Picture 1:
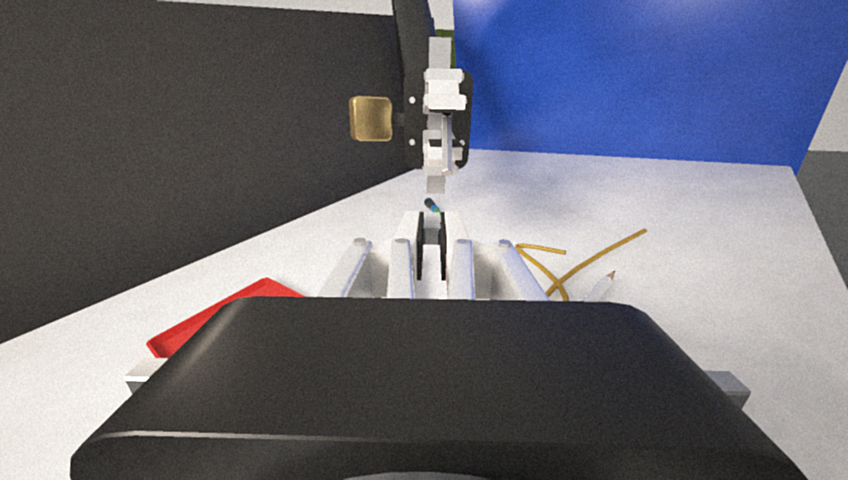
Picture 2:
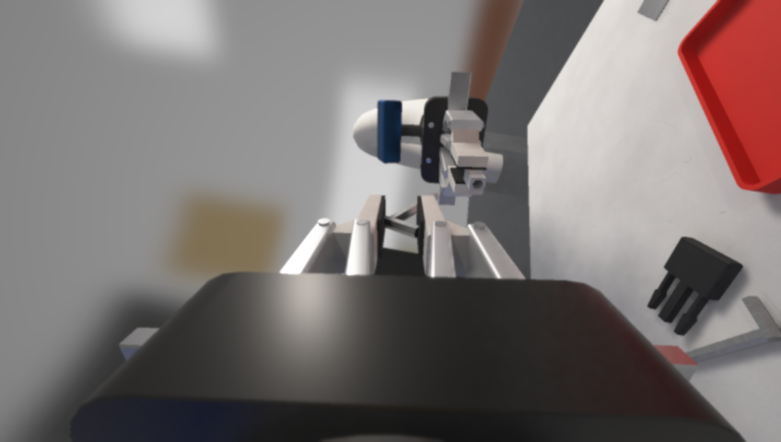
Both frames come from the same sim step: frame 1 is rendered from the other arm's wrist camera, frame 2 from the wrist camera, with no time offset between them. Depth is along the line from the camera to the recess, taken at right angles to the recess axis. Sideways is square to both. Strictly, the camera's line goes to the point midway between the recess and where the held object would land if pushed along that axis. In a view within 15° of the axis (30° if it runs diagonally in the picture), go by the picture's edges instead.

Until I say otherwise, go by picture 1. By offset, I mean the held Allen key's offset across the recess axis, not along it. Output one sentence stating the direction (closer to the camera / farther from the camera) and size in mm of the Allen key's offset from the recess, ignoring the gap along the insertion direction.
The Allen key is 24.5 mm closer to the camera.
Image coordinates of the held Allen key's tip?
(447, 173)
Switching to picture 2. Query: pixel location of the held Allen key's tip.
(435, 195)
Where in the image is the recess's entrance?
(477, 184)
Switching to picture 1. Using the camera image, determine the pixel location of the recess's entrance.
(432, 219)
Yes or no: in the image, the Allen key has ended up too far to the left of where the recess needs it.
No
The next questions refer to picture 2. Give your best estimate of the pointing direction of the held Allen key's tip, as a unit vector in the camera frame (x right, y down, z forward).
[0.60, -0.36, 0.72]
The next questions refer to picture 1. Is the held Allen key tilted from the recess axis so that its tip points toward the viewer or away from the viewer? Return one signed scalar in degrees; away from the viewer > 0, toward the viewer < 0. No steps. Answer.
32
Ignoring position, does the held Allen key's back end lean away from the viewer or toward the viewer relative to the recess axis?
toward
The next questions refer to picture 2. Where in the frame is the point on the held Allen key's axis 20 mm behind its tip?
(417, 206)
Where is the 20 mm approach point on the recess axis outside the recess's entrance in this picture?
(484, 196)
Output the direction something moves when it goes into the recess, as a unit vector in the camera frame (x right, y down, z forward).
[0.07, -0.44, 0.89]
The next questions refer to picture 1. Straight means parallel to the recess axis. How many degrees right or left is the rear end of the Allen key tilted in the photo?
3° right.
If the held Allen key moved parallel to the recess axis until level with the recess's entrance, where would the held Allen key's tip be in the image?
(447, 174)
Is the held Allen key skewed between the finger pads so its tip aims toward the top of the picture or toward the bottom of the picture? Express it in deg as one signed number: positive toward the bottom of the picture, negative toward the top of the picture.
34
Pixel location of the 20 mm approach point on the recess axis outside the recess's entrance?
(432, 208)
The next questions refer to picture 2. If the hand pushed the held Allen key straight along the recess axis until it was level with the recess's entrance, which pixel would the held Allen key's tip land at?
(434, 194)
